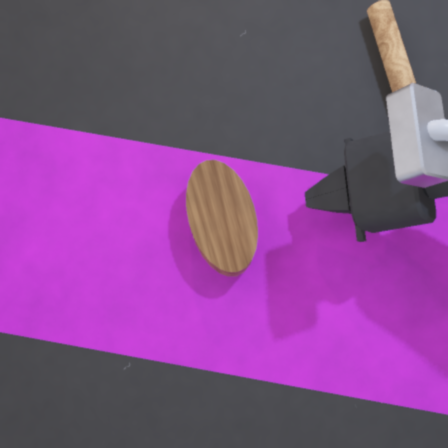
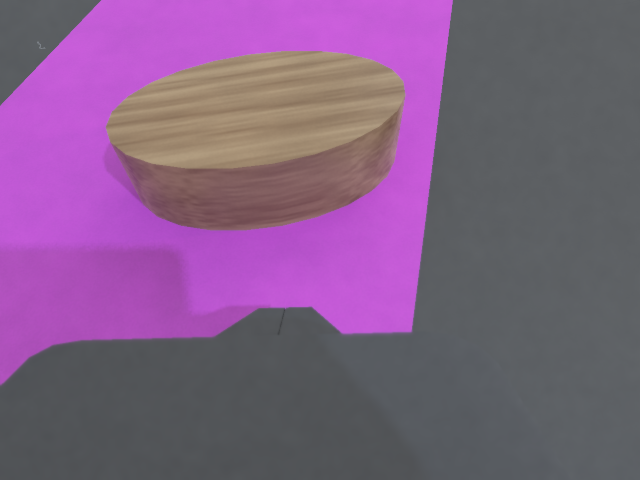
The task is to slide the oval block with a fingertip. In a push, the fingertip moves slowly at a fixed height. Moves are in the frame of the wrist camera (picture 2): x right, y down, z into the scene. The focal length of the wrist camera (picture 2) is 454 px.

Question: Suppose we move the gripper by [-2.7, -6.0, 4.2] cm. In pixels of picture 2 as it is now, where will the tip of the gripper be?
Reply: [221, 131]

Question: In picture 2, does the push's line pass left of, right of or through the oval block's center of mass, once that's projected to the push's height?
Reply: Left of it

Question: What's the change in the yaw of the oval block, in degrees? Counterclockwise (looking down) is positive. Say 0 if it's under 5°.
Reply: -23

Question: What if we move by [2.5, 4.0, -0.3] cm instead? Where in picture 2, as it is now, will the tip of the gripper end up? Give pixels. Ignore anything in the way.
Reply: [378, 469]

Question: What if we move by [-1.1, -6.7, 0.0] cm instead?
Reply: [243, 70]

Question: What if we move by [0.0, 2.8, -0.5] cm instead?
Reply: [284, 426]
